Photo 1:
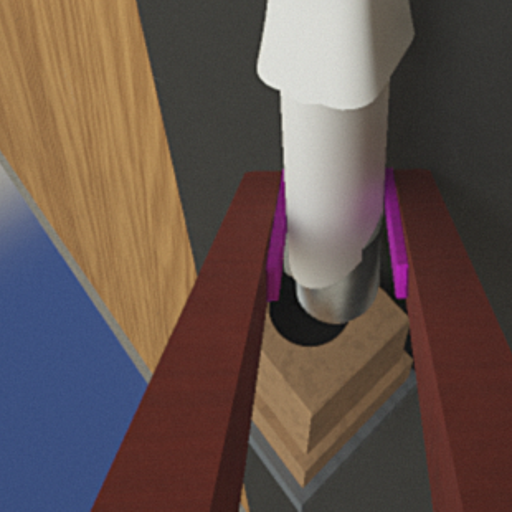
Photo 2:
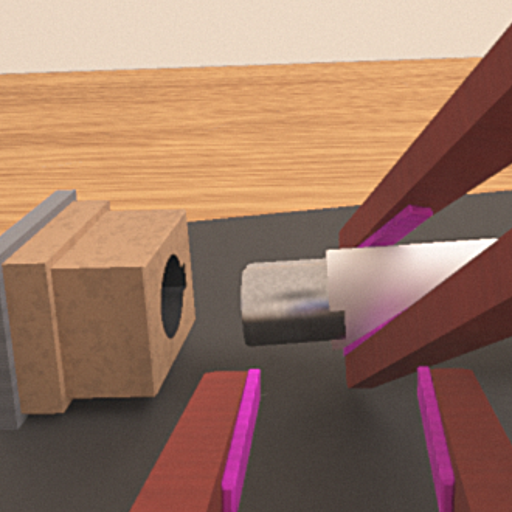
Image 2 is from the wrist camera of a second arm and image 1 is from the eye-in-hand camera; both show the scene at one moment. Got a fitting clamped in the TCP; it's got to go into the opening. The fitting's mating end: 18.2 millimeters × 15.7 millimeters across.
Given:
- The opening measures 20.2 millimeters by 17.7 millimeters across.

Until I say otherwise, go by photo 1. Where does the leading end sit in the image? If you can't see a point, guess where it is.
(337, 285)

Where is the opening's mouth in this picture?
(310, 303)

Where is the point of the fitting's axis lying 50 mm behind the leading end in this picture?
(338, 92)

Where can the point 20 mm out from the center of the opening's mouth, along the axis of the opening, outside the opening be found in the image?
(316, 249)

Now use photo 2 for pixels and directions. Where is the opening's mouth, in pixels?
(172, 295)

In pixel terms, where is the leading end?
(245, 307)

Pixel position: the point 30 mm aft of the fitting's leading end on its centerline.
(391, 296)

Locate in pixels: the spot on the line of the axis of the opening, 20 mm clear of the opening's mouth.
(265, 293)

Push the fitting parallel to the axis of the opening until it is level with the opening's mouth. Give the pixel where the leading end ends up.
(163, 309)

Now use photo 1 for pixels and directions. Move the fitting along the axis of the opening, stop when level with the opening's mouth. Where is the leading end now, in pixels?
(331, 329)

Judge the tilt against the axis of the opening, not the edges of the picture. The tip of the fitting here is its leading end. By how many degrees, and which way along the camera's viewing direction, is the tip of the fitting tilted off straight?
4° toward the camera

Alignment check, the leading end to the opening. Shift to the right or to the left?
left

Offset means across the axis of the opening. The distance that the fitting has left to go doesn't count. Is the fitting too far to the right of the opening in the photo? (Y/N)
Y

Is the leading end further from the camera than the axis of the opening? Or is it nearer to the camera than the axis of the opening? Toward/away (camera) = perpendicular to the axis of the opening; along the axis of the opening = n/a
nearer

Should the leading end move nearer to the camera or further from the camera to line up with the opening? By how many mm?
further, 5 mm

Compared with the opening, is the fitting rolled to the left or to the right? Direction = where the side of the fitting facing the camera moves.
right

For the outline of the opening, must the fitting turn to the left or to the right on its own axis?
left
